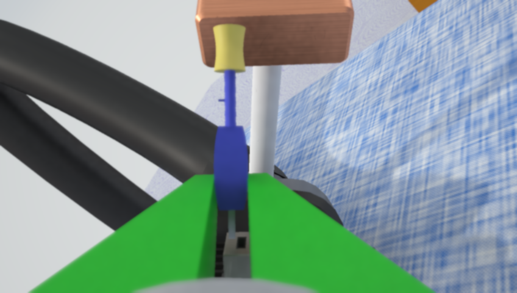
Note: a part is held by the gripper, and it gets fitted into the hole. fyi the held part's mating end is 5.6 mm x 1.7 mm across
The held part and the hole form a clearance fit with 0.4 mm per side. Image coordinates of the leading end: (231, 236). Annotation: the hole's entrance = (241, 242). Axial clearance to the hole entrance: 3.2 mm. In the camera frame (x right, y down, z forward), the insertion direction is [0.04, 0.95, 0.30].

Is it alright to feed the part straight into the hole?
No. Tilt the part's tail end 3° to the left and 13° toward the viewer, pivoting on its leading end. Twist it 5° clockwise, as seen from its tail end. Move the part 2.4 mm to the right and 2.0 mm away from the viewer. Then push it straight in.
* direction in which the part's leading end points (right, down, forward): [0.01, 1.00, 0.07]
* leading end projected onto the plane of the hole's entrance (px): (232, 246)
